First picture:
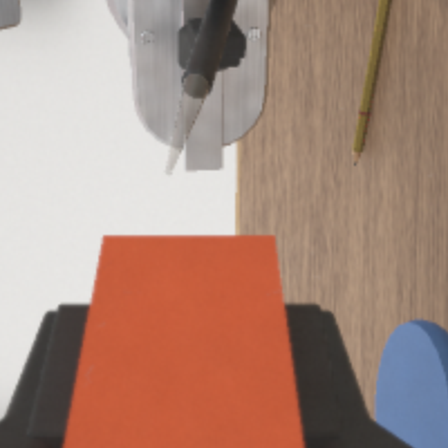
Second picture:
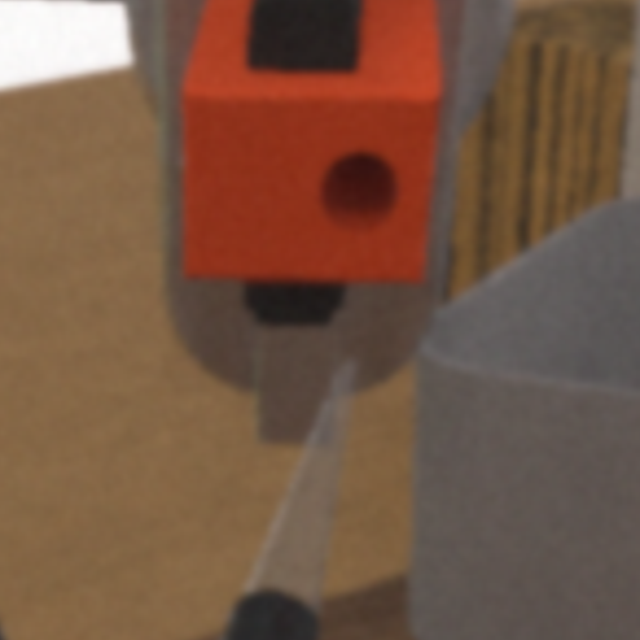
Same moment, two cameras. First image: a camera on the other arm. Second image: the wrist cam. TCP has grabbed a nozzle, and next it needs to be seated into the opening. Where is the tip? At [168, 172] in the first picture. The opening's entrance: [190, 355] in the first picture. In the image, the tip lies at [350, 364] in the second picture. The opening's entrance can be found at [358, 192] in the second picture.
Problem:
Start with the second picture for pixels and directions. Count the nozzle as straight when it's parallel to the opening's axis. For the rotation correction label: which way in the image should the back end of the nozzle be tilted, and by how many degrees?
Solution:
Right, 9°

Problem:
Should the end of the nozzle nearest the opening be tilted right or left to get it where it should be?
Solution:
left

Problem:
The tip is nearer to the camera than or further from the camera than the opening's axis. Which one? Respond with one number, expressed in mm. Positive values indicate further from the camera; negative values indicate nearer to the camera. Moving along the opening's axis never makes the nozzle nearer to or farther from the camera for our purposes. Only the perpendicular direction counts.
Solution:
-6.1

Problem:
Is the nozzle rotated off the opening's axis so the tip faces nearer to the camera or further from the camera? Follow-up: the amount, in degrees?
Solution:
nearer, 9°

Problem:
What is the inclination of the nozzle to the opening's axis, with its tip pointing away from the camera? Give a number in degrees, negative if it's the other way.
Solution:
-9
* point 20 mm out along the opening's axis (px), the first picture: [191, 287]
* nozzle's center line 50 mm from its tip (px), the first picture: [202, 67]
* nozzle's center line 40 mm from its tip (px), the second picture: [275, 620]
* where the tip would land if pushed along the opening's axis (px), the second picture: [358, 146]
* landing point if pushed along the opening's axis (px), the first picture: [155, 353]

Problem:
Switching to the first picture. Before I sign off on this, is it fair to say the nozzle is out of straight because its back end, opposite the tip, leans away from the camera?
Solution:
No

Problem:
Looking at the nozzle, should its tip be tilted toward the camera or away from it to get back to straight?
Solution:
toward
